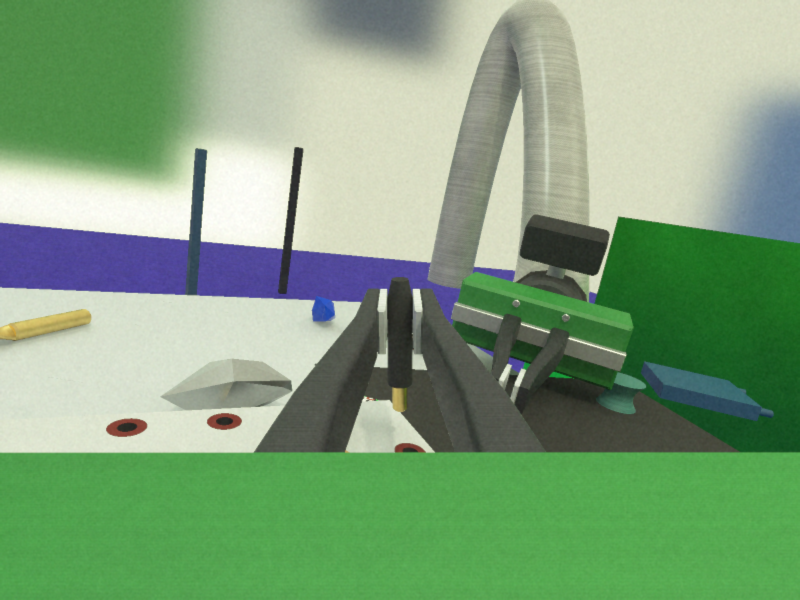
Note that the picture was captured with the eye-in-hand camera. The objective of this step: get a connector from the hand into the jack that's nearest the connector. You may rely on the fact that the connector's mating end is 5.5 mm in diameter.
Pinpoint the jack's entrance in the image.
[410, 451]
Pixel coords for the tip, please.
[400, 409]
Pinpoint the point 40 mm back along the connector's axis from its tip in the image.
[400, 307]
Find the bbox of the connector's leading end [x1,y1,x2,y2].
[394, 406, 405, 412]
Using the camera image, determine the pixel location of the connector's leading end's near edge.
[399, 412]
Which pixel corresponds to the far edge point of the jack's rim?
[411, 447]
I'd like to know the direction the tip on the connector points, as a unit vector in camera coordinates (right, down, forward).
[0.00, 0.95, 0.31]
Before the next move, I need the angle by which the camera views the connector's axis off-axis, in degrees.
59°
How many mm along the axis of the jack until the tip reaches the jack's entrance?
12 mm
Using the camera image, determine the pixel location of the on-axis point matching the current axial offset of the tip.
[416, 422]
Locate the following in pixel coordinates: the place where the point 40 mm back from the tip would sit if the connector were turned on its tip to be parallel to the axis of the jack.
[419, 305]
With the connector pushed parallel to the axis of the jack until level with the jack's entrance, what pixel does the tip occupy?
[394, 437]
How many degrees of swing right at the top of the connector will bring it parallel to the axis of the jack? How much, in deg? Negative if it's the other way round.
+9
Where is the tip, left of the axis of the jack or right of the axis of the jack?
Left
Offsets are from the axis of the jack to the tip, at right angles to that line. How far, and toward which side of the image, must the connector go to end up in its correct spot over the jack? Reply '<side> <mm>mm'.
right 7mm
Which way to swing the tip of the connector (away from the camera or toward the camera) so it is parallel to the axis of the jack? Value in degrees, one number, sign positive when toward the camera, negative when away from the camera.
+6
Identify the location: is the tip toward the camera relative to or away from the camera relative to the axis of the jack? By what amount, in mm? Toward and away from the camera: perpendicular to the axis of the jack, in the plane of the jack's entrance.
Away, 8 mm
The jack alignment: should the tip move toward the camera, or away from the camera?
Toward
